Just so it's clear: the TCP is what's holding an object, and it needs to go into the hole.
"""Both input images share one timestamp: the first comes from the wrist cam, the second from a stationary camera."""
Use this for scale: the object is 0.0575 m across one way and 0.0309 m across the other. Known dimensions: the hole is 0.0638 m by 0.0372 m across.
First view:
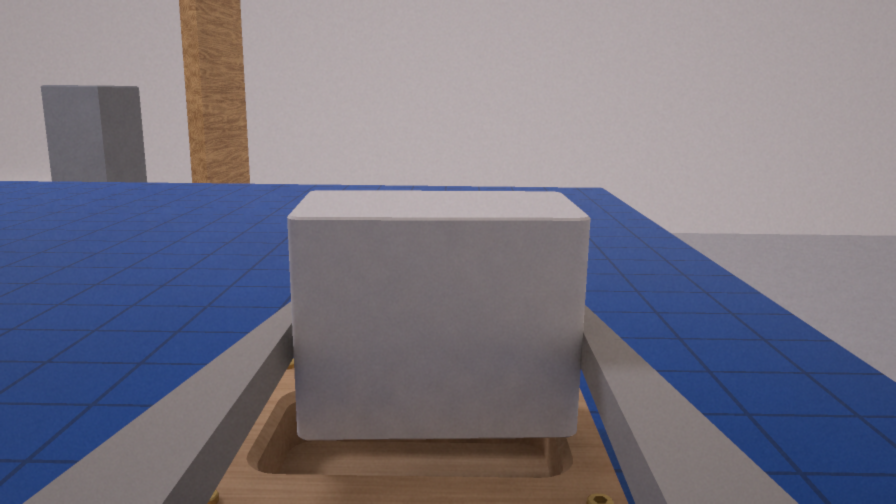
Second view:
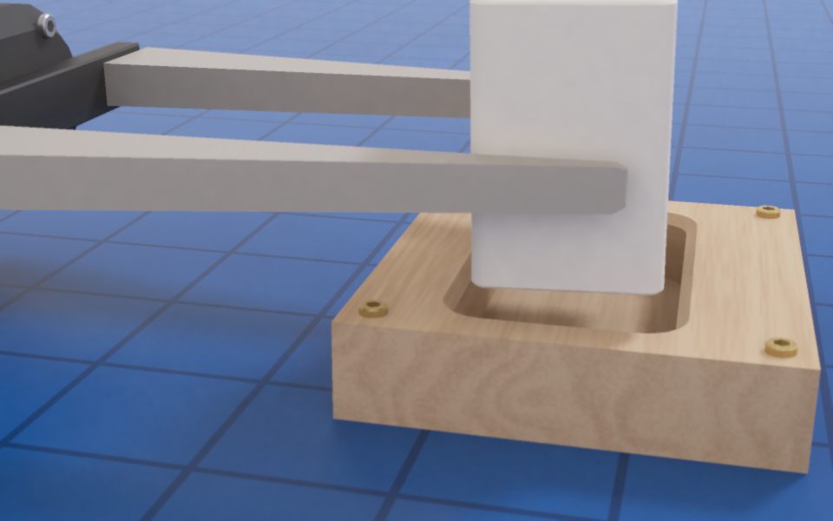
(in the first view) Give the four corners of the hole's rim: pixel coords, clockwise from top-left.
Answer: (291, 390), (544, 394), (567, 472), (249, 468)
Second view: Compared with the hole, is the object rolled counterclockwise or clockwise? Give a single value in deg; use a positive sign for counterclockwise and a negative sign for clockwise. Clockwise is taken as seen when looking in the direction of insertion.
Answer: 3
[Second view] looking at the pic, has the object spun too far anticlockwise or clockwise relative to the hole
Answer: anticlockwise
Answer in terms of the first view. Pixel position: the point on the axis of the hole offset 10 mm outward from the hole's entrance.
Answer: (413, 385)
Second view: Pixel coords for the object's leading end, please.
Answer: (576, 237)
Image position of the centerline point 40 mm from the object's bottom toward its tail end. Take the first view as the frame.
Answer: (438, 230)
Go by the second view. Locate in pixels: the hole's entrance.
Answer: (581, 258)
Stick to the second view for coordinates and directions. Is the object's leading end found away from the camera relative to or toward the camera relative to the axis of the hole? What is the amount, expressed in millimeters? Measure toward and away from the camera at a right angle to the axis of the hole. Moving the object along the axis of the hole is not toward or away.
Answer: toward, 5.1 mm
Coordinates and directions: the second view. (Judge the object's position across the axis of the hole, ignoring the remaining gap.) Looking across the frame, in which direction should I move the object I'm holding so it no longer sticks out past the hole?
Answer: To the right.
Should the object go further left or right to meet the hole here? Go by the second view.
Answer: right
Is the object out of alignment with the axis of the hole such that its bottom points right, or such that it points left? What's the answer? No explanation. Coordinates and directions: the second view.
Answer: right
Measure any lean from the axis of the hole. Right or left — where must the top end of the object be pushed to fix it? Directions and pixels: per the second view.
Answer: It must be pushed to the right.
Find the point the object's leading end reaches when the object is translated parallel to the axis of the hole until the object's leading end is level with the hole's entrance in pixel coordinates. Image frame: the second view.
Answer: (574, 266)
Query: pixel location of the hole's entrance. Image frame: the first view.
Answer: (413, 427)
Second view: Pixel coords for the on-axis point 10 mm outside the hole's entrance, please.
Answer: (583, 206)
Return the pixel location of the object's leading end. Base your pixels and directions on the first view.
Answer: (436, 404)
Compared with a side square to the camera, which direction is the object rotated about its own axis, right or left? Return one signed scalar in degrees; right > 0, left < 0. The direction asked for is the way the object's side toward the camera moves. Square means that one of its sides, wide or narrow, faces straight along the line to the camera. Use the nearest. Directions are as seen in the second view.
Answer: -3
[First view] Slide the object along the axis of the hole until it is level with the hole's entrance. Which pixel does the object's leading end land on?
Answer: (436, 428)
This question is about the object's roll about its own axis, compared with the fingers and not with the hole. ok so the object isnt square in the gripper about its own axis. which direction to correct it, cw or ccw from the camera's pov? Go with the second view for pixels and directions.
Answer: cw
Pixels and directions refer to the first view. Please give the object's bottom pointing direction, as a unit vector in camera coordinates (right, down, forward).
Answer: [-0.01, 0.97, 0.25]
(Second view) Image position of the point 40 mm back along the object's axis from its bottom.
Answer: (581, 13)
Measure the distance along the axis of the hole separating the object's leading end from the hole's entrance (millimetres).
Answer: 5.7 mm
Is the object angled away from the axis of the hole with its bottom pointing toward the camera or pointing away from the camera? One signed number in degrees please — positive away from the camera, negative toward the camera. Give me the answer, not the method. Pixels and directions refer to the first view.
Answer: 2
